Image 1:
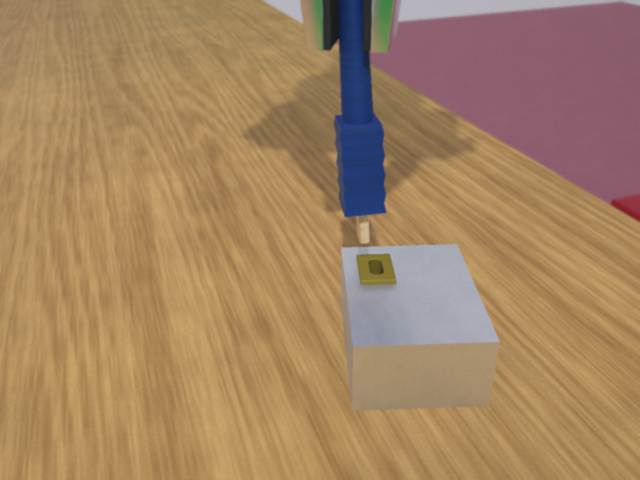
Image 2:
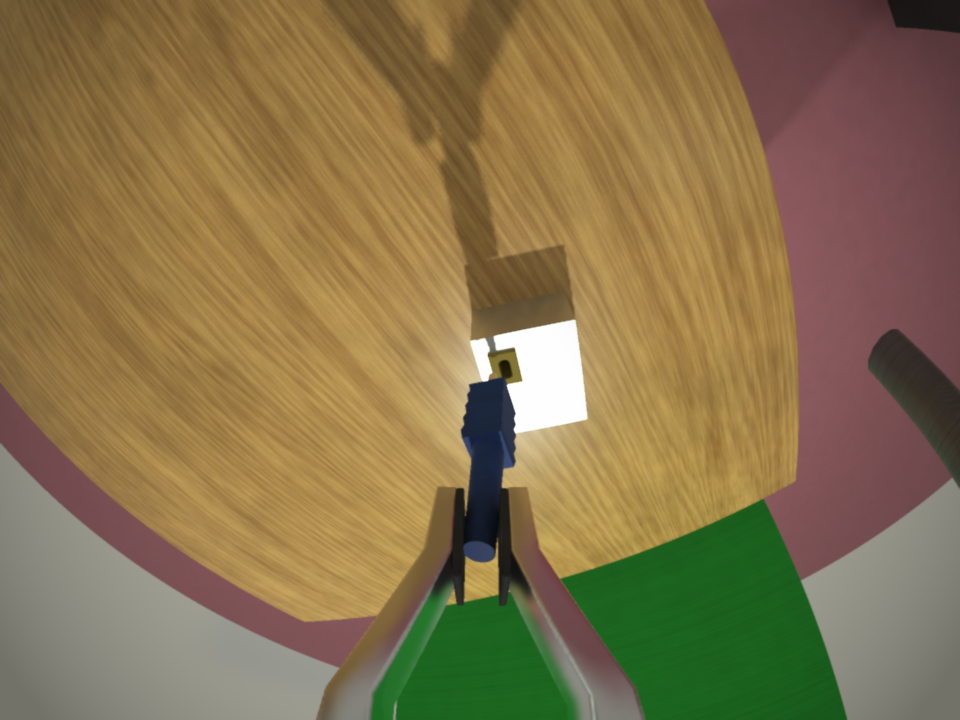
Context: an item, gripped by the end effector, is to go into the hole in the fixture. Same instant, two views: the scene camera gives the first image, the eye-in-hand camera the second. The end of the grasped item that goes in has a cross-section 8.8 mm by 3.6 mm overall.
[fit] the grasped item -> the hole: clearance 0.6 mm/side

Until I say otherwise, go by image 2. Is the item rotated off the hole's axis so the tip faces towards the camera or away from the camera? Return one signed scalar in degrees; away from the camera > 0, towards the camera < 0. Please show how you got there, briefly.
Tip at x=494, y=381
50 mm back along its center line: x=486, y=469
If it were straight, that would be at x=498, y=477
The difference has a component of 7.8 px towards the camera
At about 1.95 px/mm, that's 7.8 / 1.95 = 4.0 mm
Its tail end leans asin(4.0 / 50) = 5° that way, so its tip points away from the camera
Answer: +5

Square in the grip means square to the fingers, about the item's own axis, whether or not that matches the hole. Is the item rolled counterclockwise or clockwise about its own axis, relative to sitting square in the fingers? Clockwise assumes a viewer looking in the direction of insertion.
Counterclockwise

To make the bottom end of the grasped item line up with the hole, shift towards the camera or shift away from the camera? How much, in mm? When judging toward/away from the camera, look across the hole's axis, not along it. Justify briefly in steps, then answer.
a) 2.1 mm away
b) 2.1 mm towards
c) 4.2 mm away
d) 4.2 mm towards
Image 2: tip at x=494, y=381, hole at x=505, y=369
Image 1: tip at x=363, y=238, hole at x=375, y=266
Let g be the gap along the axis, d the offset away from image 2's camera, and s the offset to the right in image 2
s ≈ -4.9 mm
In image 2 it looks 4.3 mm out along the axis: 0.6 g + 0.8 d + 0.02 s = 4.3
In image 1 it looks 9.7 mm out along the axis: 0.84 g - 0.54 d - 0.02 s = 9.7
Solving: g = 10.1 mm, d = -2.1 mm
Answer: a

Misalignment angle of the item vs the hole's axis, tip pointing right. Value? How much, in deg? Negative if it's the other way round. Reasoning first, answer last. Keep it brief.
Tip at x=494, y=381
50 mm back along its center line: x=486, y=469
If it were straight, that would be at x=498, y=477
The difference has a component of 10.9 px left
At about 3.14 px/mm, that's 10.9 / 3.14 = 3.5 mm
Its tail end leans asin(3.5 / 50) = 4° that way, so its tip points right
Answer: +4

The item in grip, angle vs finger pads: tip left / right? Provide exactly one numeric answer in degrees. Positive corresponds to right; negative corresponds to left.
+4
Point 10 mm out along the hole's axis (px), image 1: x=376, y=242
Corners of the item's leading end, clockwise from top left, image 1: x=356, y=234, x=366, y=233, x=369, y=243, x=360, y=244
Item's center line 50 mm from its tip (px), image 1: x=356, y=96
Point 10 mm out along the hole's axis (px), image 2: x=506, y=384
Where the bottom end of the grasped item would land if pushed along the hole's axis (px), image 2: x=494, y=366
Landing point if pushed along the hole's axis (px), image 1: x=362, y=262

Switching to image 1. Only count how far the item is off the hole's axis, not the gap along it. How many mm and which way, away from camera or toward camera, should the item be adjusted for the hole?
2.3 mm toward the camera.

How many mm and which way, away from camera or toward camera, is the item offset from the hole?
2.3 mm away from the camera.

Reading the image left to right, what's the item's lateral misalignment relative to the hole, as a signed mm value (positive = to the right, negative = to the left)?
-4.8 mm
